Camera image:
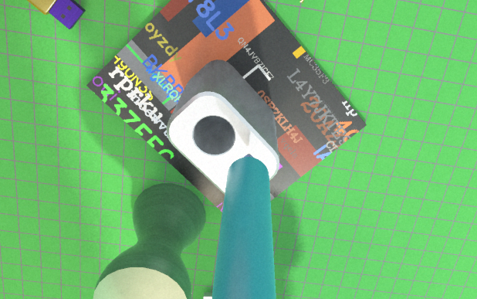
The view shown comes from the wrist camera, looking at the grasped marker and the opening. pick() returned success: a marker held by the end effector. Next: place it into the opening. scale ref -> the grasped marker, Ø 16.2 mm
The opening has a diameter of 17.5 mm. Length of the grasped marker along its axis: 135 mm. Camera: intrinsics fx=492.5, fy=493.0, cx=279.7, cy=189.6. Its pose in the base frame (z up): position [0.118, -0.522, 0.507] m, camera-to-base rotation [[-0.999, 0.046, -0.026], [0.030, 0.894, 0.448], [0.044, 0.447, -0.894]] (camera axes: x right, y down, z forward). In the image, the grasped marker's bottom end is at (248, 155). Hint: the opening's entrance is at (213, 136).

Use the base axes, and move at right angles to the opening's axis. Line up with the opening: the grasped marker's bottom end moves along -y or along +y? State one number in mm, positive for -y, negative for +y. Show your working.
Move right ≈ -15.7 mm, along [-0.98, 0.19, 0.00]
Move to the far side ≈ -5.1 mm, along [0.19, 0.98, 0.00]
y: -15.7 × 0.19 + -5.1 × 0.98 = -8.0 mm
Final answer: 8.0

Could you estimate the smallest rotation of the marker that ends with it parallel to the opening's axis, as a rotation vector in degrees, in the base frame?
[0, 0, 0]

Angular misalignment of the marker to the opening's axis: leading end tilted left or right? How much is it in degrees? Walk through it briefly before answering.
Leading end at (248, 155)
50 mm back along its center line: (246, 212)
If it were straight, that would be at (247, 212)
The difference has a component of 0.0 px right
At about 2.99 px/mm, that's 0.0 / 2.99 = 0.0 mm
Its tail end leans asin(0.0 / 50) = 0° that way
Final answer: 0°

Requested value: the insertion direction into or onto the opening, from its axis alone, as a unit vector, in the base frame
[0.00, 0.00, -1.00]

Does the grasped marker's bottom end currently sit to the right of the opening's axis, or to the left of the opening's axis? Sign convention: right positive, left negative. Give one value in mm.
15.7

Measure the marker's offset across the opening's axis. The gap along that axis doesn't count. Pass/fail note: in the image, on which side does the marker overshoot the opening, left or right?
Right

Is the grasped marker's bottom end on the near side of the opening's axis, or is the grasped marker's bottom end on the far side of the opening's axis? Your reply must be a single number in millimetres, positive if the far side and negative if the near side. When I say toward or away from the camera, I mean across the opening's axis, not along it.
5.1

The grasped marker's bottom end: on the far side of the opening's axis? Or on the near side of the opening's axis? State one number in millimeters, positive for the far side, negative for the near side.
5.1

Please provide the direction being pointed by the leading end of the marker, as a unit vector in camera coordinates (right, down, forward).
[-0.04, -0.45, 0.89]

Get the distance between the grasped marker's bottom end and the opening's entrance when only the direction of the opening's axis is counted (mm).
3.7 mm

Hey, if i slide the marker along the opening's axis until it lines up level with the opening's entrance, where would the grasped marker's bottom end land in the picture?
(249, 151)
